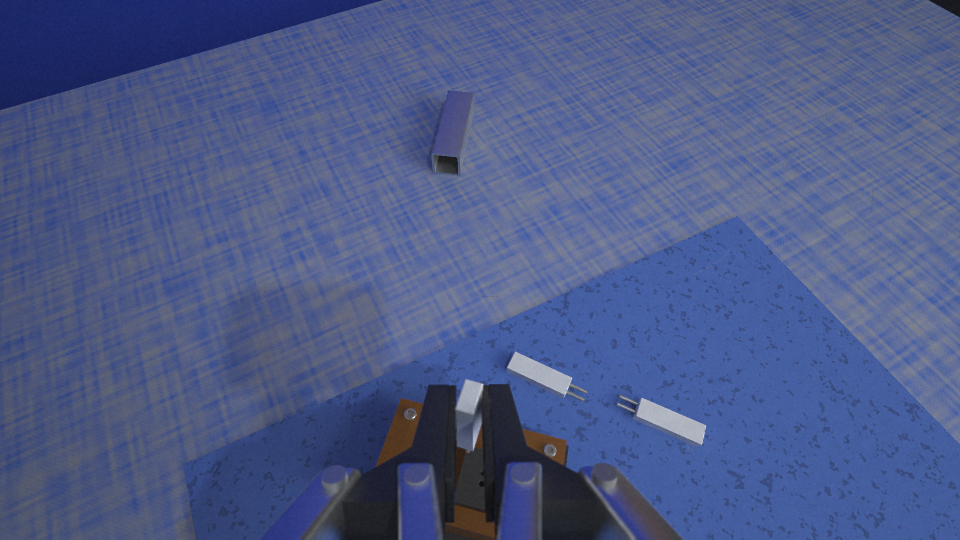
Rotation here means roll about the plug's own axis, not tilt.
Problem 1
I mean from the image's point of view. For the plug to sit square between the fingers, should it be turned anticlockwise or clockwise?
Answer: Anticlockwise
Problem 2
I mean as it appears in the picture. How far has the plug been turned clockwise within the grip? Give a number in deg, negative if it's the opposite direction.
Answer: +17.9
